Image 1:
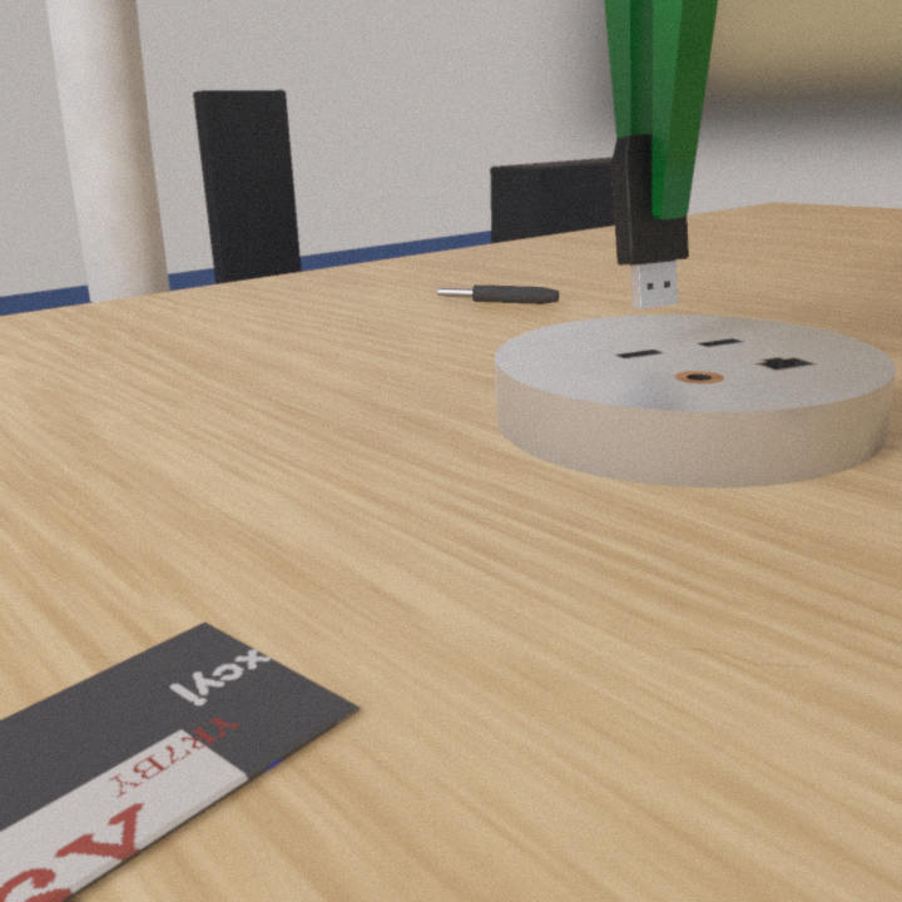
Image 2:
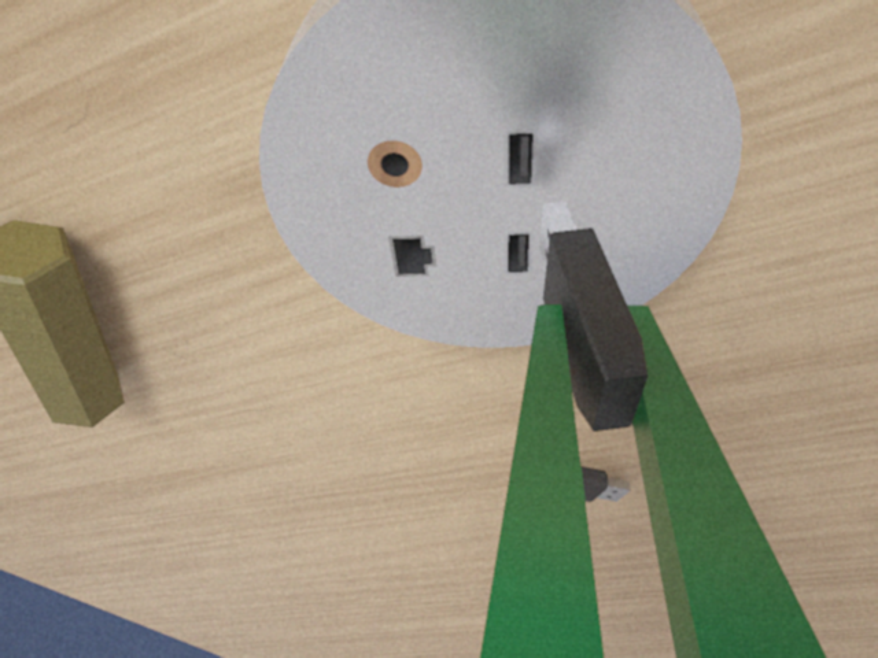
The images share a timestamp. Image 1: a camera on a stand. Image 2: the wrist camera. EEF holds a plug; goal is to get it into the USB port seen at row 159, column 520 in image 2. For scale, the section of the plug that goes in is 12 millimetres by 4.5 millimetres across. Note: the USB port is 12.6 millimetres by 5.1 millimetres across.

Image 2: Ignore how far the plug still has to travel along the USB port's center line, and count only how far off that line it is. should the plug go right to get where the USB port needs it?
no
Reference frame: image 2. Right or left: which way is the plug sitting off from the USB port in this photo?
right
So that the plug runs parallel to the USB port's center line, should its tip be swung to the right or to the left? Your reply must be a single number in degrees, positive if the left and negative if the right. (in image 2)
-9
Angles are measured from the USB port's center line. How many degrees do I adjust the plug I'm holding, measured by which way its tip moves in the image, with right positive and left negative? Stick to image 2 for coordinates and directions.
9°
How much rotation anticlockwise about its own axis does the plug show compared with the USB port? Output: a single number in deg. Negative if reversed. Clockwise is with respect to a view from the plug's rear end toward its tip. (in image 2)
-2
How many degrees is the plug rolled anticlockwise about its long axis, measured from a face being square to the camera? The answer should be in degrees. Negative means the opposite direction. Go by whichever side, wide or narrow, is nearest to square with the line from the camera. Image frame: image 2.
-20
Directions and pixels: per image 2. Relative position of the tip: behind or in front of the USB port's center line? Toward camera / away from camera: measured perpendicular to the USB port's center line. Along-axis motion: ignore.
Behind
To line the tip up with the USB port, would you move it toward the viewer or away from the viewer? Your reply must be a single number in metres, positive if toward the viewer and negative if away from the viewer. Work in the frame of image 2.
0.0092
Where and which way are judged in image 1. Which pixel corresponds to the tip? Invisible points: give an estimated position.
(655, 306)
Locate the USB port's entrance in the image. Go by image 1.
(639, 354)
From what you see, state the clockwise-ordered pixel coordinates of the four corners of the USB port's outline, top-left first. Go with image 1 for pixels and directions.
(614, 354), (654, 349), (664, 353), (624, 358)
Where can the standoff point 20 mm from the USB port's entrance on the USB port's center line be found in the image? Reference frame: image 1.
(642, 280)
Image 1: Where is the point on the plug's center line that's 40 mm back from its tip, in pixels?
(647, 156)
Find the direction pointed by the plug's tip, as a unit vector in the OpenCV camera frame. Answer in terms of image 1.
[0.10, 0.98, 0.19]
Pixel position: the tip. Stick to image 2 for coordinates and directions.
(551, 225)
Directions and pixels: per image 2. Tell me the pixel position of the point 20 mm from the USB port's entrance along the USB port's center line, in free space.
(524, 221)
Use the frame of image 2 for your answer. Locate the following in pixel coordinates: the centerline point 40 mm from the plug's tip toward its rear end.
(609, 378)
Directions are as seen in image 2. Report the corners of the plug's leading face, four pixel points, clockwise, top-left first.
(543, 202), (565, 200), (559, 245), (538, 248)
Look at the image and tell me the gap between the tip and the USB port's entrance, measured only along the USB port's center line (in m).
0.0111 m
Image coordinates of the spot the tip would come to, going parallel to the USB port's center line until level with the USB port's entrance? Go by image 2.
(548, 192)
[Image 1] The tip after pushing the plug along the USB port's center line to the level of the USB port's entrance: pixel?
(653, 345)
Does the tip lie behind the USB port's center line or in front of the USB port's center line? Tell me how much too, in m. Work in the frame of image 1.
Behind, 0.0099 m
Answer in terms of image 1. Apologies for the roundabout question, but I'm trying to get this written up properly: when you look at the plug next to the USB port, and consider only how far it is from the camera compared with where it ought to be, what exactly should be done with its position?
Move it closer to the camera
